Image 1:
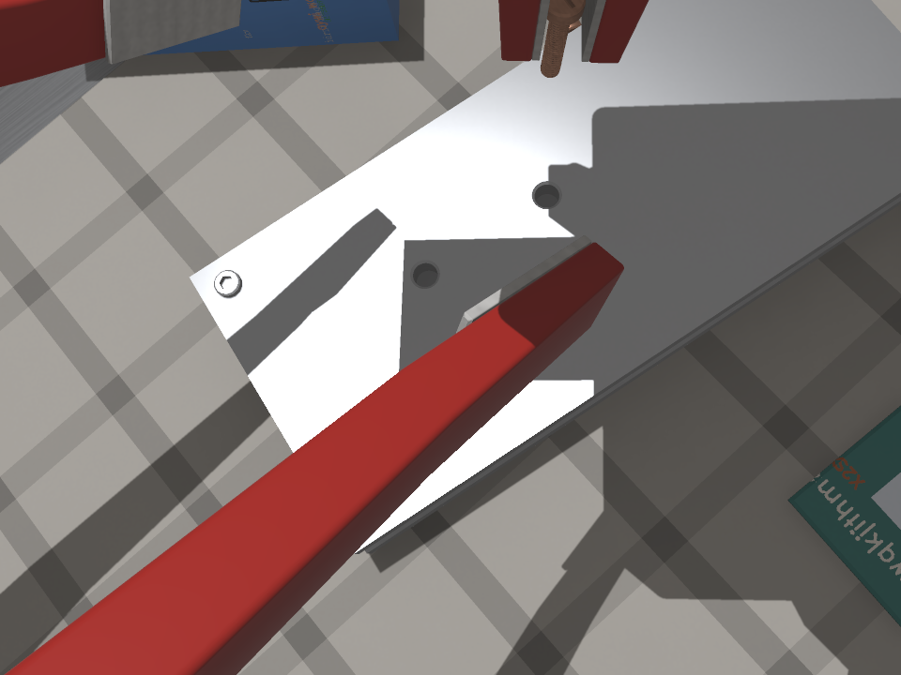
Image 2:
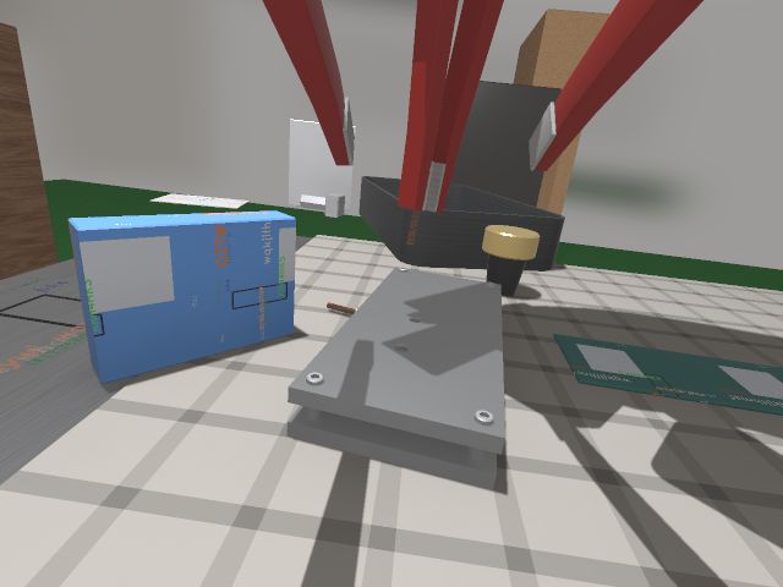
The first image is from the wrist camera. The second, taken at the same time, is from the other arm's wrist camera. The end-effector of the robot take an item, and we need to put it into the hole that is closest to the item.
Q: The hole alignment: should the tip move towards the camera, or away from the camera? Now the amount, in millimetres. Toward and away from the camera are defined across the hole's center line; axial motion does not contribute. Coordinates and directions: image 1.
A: towards, 8.4 mm
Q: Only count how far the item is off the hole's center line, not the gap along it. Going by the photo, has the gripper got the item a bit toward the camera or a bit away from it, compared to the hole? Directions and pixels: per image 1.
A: A bit away from the camera, 8.4 mm.
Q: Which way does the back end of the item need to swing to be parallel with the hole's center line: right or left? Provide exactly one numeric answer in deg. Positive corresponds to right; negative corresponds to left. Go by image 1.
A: -6
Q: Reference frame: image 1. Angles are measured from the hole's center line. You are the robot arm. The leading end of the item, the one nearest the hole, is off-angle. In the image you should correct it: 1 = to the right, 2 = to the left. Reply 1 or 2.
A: 1
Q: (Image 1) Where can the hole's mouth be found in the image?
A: (546, 195)
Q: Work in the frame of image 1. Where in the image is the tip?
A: (550, 69)
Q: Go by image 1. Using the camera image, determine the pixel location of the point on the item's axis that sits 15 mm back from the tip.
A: (561, 12)
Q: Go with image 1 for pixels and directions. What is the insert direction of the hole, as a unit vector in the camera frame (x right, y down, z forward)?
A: [0.10, 0.22, 0.97]
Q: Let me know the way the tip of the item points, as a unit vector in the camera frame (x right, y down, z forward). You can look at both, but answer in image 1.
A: [0.00, 0.22, 0.97]
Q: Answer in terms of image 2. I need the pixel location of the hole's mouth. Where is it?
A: (415, 319)
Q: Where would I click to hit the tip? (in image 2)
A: (410, 243)
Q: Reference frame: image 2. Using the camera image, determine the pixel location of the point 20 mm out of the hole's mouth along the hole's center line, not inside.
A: (421, 272)
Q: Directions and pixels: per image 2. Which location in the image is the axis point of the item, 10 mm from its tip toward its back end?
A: (415, 218)
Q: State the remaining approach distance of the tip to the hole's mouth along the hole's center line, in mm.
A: 29.1 mm
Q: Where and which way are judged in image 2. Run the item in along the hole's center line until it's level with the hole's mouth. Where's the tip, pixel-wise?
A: (401, 312)
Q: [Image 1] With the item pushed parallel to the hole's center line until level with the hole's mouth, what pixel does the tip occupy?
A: (549, 151)
